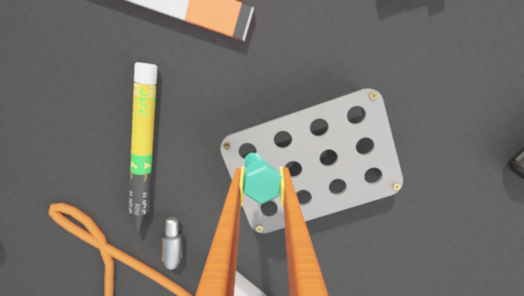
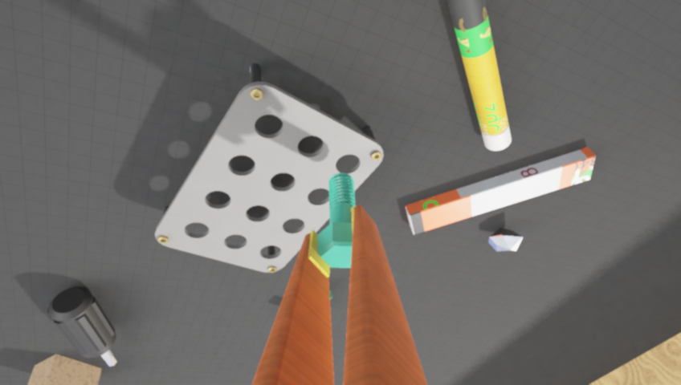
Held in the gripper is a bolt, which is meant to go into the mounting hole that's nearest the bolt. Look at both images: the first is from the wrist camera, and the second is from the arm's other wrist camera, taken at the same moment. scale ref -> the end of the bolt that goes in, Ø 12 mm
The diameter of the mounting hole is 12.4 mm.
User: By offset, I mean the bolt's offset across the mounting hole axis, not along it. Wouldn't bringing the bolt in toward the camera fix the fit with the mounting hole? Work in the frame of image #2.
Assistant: No
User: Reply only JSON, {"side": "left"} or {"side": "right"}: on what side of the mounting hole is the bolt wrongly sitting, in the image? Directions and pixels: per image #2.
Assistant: {"side": "left"}
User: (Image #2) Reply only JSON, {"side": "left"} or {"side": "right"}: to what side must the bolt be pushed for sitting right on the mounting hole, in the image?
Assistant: {"side": "right"}
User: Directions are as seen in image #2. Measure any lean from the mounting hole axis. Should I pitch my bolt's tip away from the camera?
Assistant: Yes.
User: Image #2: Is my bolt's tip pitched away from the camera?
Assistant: No.
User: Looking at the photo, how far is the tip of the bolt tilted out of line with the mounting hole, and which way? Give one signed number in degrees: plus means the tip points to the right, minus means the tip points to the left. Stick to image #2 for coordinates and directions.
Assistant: 9°
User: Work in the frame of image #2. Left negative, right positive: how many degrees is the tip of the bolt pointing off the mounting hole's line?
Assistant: 9°
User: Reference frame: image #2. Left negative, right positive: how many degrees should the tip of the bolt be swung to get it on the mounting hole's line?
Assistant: -9°
